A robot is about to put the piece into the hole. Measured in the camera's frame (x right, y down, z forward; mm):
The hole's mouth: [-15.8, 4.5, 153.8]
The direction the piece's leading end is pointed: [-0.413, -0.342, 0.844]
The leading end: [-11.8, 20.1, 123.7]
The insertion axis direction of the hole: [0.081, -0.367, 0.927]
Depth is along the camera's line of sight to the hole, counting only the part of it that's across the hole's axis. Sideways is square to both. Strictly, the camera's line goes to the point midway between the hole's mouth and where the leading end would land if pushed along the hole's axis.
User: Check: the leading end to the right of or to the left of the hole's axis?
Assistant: right
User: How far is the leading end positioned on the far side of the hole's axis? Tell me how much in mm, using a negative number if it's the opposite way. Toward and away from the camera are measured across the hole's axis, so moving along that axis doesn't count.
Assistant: +0.9
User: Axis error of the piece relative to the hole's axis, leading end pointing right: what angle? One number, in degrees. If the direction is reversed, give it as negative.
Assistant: -27
